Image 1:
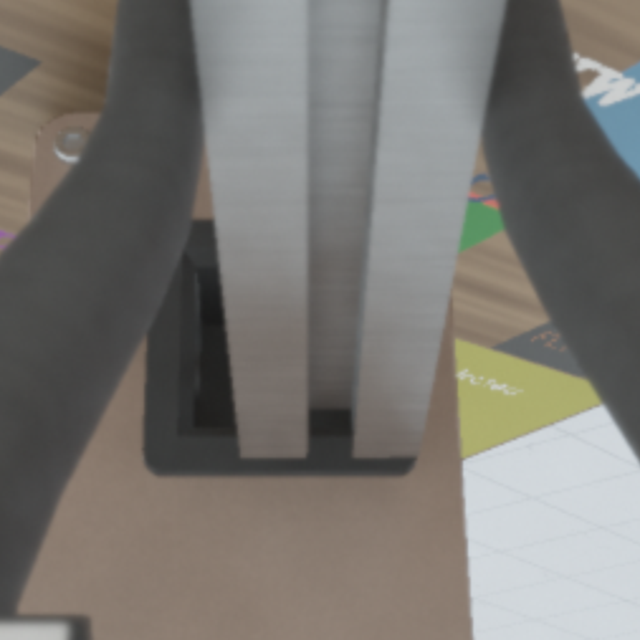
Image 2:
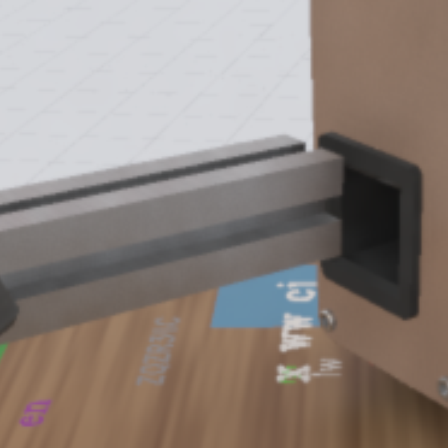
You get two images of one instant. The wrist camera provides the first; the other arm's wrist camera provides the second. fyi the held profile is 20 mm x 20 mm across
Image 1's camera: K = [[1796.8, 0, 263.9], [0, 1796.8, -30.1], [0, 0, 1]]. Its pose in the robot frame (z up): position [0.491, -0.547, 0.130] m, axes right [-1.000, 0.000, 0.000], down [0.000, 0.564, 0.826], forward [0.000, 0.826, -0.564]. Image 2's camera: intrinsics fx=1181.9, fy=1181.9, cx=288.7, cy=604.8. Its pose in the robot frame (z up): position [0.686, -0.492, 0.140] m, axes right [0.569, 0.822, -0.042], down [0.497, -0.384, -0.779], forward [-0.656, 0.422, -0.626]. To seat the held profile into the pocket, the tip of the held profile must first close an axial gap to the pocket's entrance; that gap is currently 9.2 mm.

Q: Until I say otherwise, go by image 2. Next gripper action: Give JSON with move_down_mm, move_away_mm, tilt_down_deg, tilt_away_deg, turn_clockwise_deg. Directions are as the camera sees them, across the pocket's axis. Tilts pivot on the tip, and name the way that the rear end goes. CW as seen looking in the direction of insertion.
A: {"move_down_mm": 9.4, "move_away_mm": -1.7, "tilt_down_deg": 3, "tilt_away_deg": 2, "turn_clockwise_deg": 0}

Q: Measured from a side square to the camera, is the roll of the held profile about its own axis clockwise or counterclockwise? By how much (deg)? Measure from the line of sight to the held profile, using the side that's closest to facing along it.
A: 22° clockwise

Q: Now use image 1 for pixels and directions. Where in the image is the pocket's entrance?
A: (279, 339)

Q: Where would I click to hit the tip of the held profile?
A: (328, 371)

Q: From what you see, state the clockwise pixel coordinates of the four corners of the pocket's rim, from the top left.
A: (196, 261), (362, 261), (367, 421), (192, 421)

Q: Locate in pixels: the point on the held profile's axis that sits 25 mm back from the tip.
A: (330, 292)

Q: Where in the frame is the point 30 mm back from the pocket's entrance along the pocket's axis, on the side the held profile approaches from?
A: (281, 229)

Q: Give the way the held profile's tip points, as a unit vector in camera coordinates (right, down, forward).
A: [0.02, 0.52, 0.86]

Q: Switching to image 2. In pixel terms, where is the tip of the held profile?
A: (312, 194)

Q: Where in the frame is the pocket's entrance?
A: (363, 227)

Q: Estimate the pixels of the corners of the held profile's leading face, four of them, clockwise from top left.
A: (284, 133), (343, 157), (340, 255), (284, 228)

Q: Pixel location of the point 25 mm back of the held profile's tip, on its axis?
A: (211, 217)

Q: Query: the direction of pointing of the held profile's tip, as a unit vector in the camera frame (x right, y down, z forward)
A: [0.81, -0.35, 0.47]

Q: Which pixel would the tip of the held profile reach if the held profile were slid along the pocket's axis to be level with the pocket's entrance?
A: (347, 184)

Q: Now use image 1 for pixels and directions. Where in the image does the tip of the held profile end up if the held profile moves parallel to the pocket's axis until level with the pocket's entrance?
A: (325, 400)

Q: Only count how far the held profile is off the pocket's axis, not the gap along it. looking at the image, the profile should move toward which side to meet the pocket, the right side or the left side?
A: the left side

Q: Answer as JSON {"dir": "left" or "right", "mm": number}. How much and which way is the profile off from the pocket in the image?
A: {"dir": "right", "mm": 5.9}
